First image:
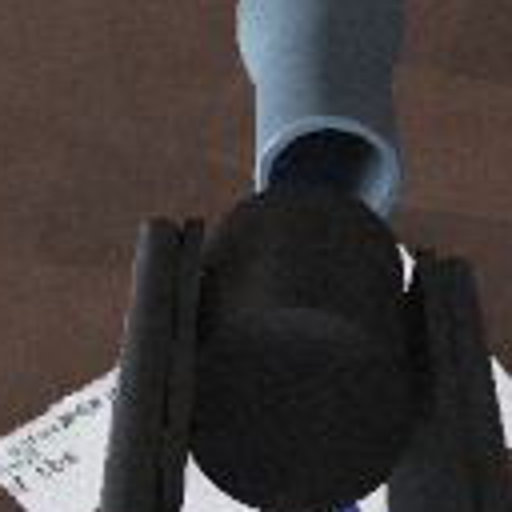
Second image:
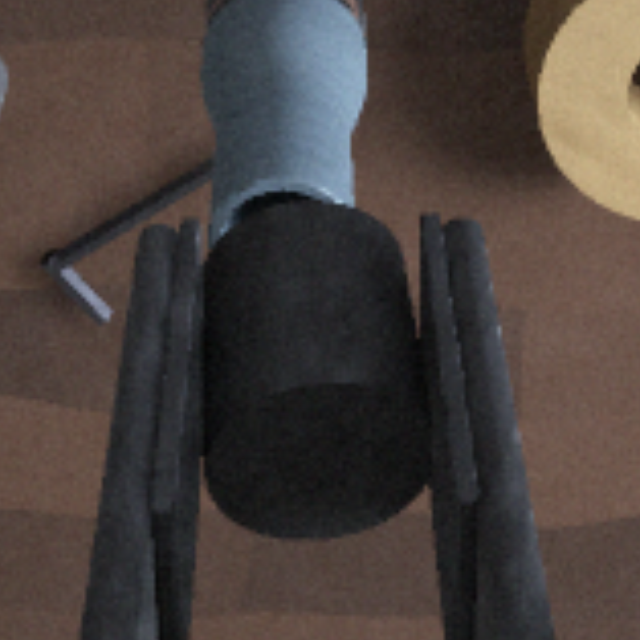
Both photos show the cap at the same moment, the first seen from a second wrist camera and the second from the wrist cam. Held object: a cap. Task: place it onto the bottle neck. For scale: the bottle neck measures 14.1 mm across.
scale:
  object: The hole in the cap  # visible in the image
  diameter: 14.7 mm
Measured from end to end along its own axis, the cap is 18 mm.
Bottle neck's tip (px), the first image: (329, 180)
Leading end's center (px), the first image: (303, 273)
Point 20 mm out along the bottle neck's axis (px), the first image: (337, 342)
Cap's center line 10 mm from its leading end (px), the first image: (299, 347)
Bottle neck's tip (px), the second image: (282, 241)
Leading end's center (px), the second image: (302, 274)
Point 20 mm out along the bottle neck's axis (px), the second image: (279, 417)
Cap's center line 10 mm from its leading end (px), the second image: (312, 374)
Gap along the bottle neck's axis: 8.4 mm
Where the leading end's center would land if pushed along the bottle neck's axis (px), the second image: (302, 208)
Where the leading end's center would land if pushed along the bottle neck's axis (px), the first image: (302, 210)
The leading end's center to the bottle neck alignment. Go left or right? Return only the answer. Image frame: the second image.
Left
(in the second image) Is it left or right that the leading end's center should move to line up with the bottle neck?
Left
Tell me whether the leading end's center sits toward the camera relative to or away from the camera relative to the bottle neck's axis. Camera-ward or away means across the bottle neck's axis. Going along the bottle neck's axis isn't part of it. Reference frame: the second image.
Toward
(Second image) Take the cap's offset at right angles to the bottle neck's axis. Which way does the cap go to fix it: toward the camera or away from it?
Away from the camera, 3.8 mm.
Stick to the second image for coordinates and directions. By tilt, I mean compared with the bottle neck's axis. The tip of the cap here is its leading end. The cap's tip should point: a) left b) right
b
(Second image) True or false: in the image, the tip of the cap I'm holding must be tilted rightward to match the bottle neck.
True
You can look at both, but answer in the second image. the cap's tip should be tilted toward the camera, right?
no
